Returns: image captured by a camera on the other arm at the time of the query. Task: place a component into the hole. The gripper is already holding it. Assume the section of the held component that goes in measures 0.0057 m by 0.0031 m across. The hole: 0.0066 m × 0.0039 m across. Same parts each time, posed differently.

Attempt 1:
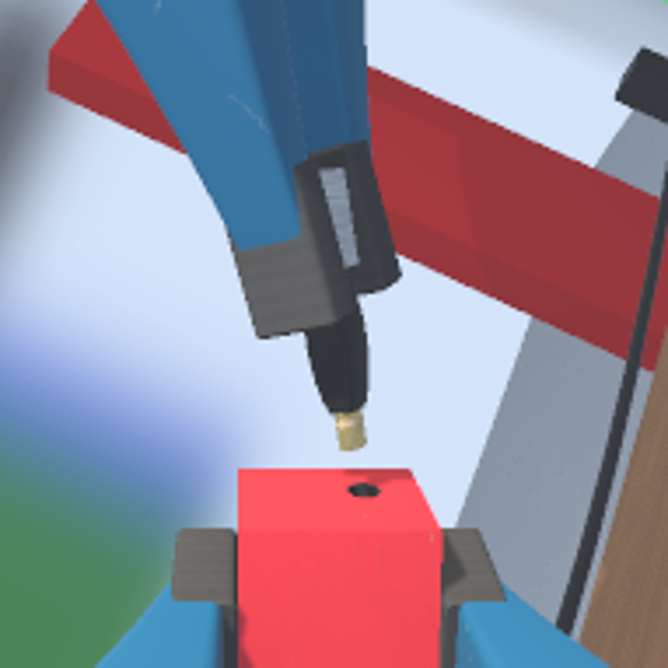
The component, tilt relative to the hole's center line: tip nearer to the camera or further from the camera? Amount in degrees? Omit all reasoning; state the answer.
4° nearer
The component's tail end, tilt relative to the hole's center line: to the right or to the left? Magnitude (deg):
10° left
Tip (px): [353, 447]
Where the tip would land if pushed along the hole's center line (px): [352, 491]
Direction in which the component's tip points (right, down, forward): [0.16, 0.98, 0.08]

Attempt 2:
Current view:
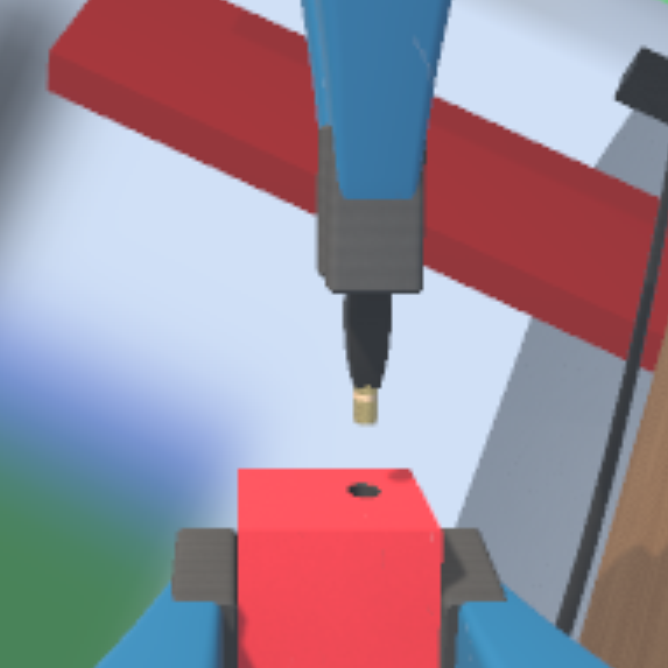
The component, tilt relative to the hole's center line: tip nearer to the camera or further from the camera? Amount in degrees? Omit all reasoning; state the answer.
0°
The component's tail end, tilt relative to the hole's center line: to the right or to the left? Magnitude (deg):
0°
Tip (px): [365, 420]
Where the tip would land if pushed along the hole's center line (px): [363, 490]
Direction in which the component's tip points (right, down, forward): [0.00, 0.99, 0.16]

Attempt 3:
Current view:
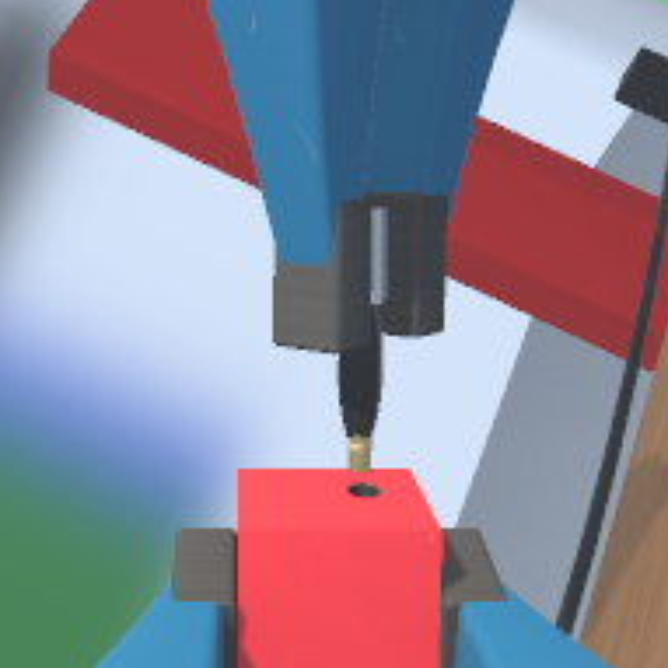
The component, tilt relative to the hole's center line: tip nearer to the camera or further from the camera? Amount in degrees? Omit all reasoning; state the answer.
2° nearer
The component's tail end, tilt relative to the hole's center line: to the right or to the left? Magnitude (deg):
0°
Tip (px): [359, 467]
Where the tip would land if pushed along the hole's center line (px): [359, 469]
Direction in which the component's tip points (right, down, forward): [0.00, 0.99, 0.12]

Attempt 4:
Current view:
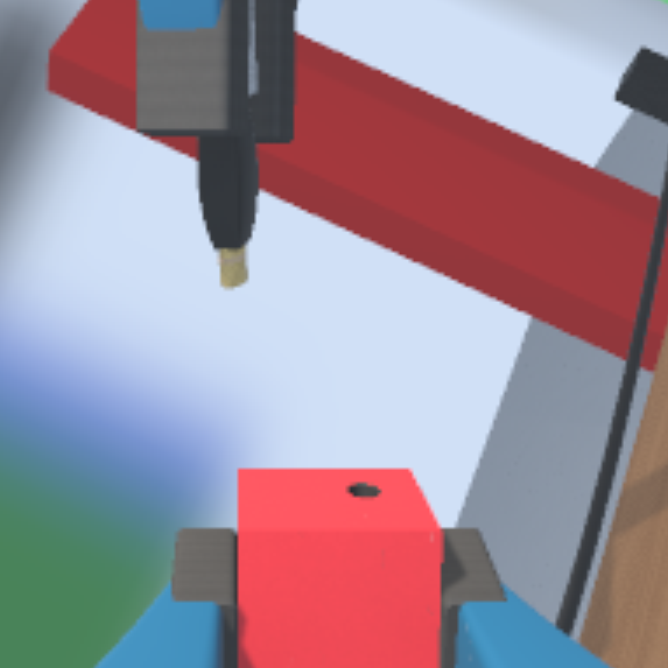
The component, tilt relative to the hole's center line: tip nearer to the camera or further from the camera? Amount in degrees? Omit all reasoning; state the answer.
10° further
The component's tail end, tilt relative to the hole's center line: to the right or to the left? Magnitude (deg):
2° left
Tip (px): [234, 282]
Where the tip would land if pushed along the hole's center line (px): [234, 493]
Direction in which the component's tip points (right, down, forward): [0.05, 0.95, 0.32]

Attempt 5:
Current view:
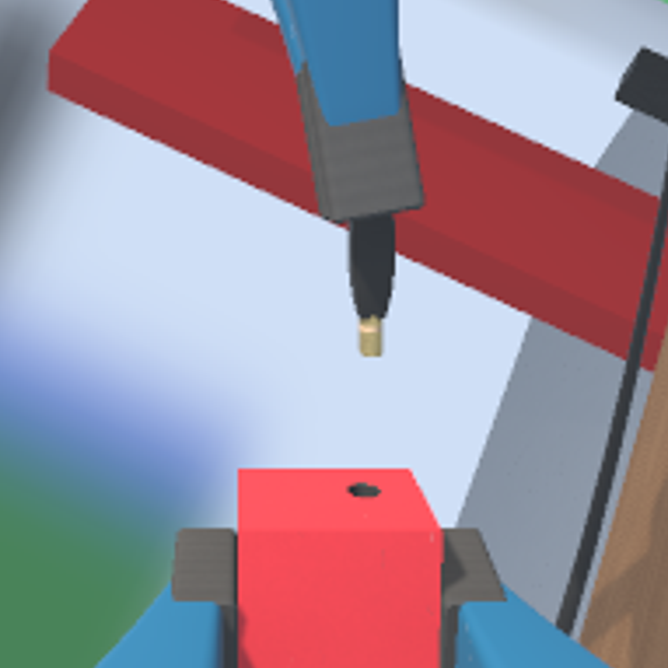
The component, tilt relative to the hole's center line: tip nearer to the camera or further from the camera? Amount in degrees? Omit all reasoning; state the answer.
0°
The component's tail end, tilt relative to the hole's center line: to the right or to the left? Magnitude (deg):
1° left
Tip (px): [371, 353]
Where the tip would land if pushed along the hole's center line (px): [368, 486]
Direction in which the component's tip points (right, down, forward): [0.02, 0.99, 0.16]

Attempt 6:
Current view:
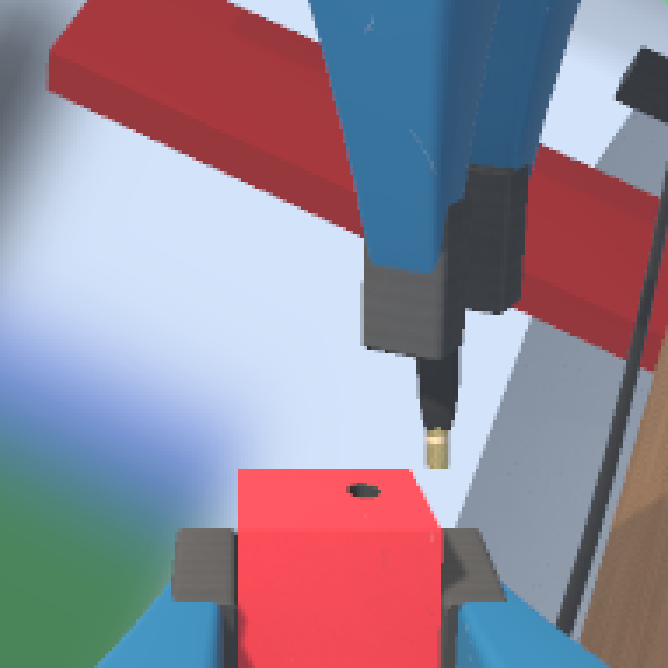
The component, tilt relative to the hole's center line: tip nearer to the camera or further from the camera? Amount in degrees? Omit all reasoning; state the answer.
12° nearer
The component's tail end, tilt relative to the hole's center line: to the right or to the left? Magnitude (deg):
1° left
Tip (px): [437, 467]
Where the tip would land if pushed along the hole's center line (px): [436, 490]
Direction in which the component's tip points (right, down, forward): [-0.01, 1.00, -0.05]

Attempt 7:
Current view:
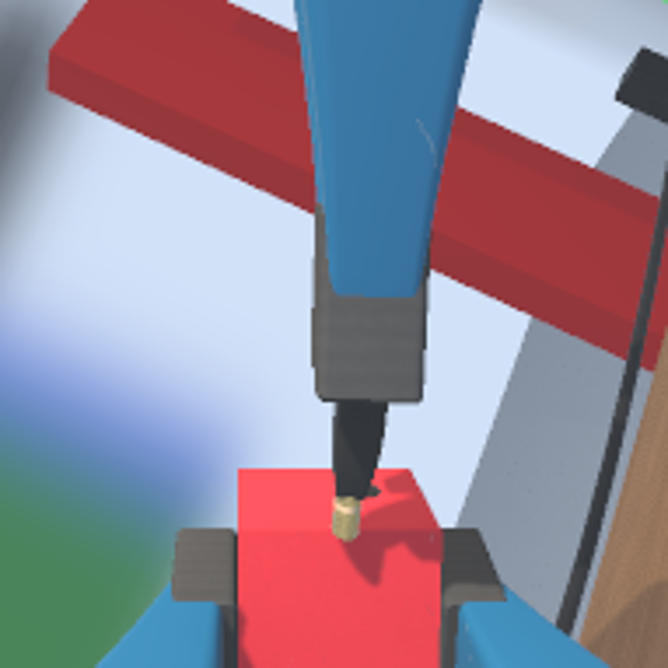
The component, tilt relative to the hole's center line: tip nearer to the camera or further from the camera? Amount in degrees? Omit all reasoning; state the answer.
0°
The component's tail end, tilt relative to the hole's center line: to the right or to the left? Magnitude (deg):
6° right
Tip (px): [344, 532]
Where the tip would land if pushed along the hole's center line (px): [344, 534]
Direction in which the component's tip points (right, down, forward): [-0.11, 0.98, 0.17]

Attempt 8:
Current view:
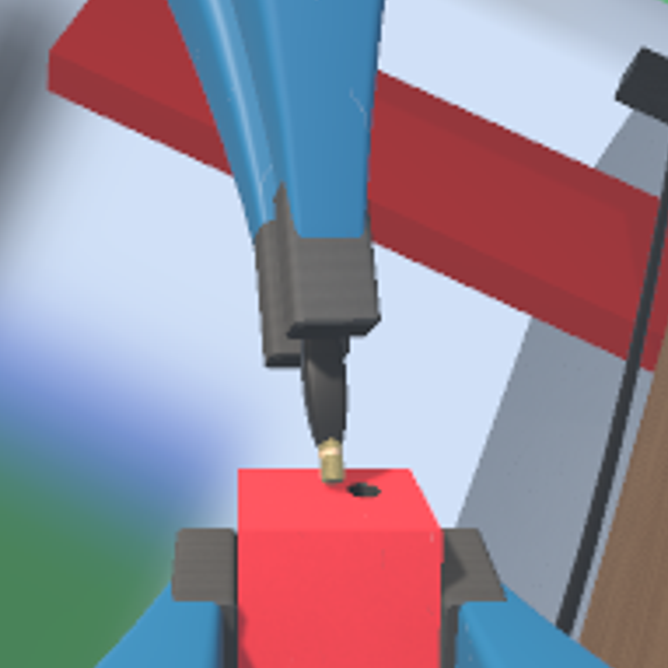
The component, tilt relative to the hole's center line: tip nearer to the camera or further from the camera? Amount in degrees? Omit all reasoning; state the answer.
23° nearer
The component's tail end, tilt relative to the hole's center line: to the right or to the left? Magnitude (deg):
6° left
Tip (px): [333, 481]
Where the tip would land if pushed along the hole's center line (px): [333, 490]
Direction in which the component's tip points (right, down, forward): [0.08, 0.97, -0.24]
